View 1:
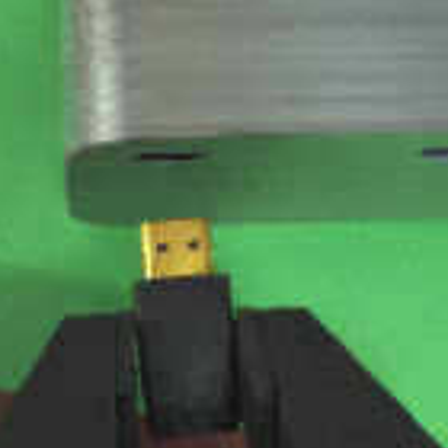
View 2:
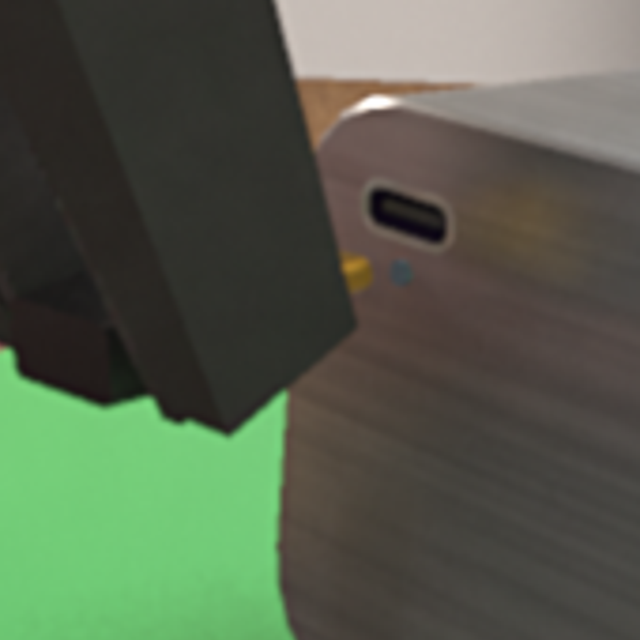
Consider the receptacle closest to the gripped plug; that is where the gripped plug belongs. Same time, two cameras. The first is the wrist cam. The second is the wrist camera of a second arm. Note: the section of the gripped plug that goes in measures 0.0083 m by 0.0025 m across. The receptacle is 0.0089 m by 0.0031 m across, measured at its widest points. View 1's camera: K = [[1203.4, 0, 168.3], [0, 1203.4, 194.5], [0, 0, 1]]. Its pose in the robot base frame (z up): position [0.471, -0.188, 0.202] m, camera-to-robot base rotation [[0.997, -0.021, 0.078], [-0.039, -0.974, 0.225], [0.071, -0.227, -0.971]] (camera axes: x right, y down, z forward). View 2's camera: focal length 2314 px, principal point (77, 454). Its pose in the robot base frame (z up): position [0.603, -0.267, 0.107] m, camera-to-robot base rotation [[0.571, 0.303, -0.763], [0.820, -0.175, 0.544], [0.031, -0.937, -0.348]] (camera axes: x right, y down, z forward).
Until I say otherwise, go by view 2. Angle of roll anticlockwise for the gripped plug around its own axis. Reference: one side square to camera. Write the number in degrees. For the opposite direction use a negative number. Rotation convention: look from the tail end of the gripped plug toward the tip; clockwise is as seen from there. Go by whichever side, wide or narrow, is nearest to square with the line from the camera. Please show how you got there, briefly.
Across its tip, its midline runs from (333, 247) to (335, 280)
Square to the camera, that would run from (329, 247) to (339, 280)
So it's rolled about 23° clockwise
Answer: -23
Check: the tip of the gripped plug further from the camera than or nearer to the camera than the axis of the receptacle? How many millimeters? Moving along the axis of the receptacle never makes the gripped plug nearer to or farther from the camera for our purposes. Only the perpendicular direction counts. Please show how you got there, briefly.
View 2: tip at (334, 263), receptacle at (407, 215)
View 1: tip at (174, 220), receptacle at (170, 156)
Let g be the gap along the axis, d the offset away from view 2's camera, and s the offset downward in view 2
s ≈ 2.6 mm
In view 2 it looks 5.6 mm out along the axis: 0.74 g + 0.67 d - 0.01 s = 5.6
In view 1 it looks 0.2 mm across the axis (right is positive): -0.97 d + 0.26 s = 0.2
Solving: g = 7.2 mm, d = 0.5 mm
Answer: further, 0.5 mm
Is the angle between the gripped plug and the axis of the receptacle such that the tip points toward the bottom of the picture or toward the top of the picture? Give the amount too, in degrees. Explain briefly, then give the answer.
Tip at (334, 263)
20 mm back along its center line: (119, 332)
If it were straight, that would be at (108, 302)
The difference has a component of 31.7 px toward the bottom of the picture
At about 14.9 px/mm, that's 31.7 / 14.9 = 2.1 mm
Its tail end leans asin(2.1 / 20) = 6° that way, so its tip points toward the top of the picture
Answer: up, 6 degrees
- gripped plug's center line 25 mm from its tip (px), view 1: (194, 432)
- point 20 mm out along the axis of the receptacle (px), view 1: (176, 325)
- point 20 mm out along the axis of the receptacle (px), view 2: (190, 249)
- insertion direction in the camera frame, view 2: [0.82, -0.17, 0.54]
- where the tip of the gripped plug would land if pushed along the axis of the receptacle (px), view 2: (408, 251)
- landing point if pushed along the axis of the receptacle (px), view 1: (172, 162)
